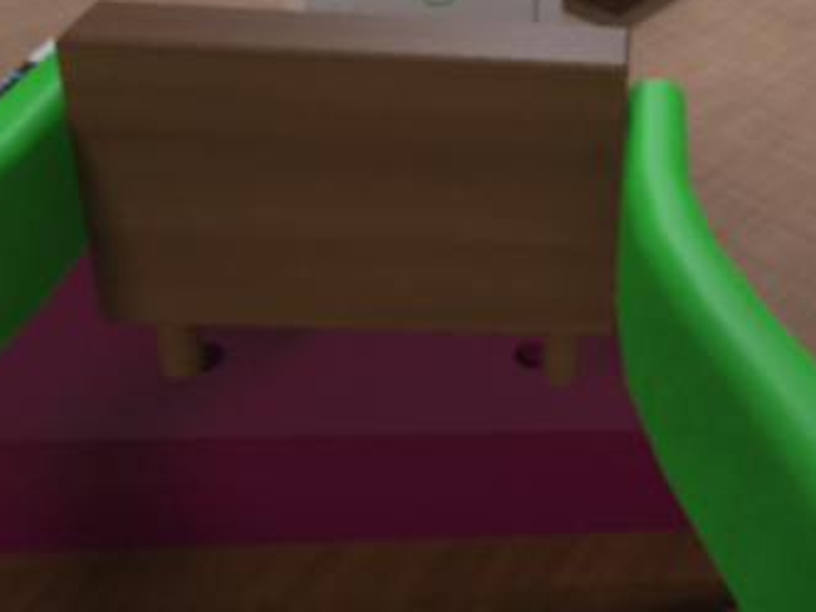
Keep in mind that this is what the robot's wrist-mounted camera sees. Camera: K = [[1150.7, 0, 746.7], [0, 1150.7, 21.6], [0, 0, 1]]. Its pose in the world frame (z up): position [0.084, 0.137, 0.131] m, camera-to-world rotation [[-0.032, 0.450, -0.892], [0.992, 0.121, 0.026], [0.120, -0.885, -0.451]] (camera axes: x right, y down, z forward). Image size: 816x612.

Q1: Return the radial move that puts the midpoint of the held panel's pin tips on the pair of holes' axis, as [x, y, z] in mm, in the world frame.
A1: [-15.9, -5.9, 0.0]

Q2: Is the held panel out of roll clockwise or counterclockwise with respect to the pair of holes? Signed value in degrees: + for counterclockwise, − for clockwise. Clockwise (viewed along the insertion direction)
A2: -3.8

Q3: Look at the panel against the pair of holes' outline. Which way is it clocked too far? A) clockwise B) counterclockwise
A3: A

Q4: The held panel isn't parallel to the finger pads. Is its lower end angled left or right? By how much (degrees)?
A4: 0.0 degrees

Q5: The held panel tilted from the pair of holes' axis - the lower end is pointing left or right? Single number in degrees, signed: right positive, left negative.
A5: 0.7

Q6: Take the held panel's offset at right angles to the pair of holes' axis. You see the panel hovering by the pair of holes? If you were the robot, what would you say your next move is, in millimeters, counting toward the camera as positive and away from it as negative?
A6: -17 mm

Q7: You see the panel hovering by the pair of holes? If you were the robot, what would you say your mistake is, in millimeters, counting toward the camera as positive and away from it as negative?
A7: +17 mm

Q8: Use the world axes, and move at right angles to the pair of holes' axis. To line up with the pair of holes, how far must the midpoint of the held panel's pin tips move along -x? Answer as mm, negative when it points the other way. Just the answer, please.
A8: 16

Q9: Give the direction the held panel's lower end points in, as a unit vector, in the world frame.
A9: [0.04, 0.03, -1.00]

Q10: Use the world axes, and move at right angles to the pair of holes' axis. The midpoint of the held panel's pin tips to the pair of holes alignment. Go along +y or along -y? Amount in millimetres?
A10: -y, 6 mm

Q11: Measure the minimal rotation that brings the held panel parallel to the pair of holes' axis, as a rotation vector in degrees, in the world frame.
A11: [-2, 2, 0]

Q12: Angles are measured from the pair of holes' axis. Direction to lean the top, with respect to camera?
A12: Toward the camera.

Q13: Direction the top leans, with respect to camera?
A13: Away from the camera.
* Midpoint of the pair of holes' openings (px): (372, 356)
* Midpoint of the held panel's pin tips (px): (376, 372)
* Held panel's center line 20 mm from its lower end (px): (368, 215)
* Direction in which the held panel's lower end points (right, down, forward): [-0.10, 0.90, 0.41]
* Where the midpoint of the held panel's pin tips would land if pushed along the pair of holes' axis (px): (379, 462)
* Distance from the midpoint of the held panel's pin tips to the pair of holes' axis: 17 mm
